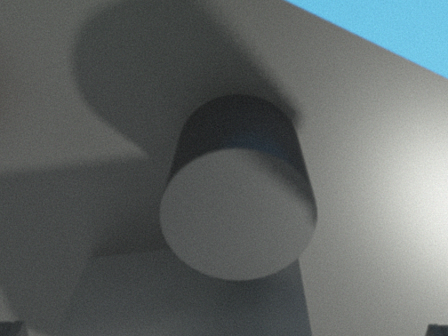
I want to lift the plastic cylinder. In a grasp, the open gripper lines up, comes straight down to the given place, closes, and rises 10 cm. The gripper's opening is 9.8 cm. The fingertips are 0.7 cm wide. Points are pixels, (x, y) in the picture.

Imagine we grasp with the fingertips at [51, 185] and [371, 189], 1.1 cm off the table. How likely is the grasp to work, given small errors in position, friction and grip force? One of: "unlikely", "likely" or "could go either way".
likely
